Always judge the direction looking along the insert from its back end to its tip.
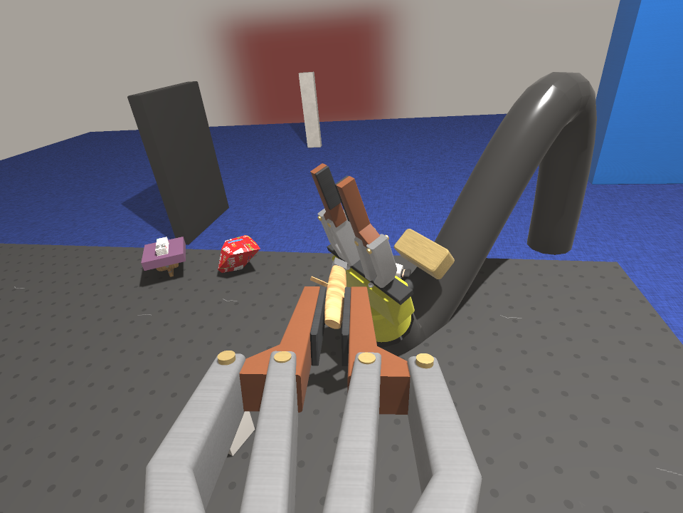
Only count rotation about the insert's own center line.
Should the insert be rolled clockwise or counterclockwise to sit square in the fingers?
counterclockwise

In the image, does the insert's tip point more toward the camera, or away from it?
away

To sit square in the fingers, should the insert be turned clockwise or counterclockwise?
counterclockwise
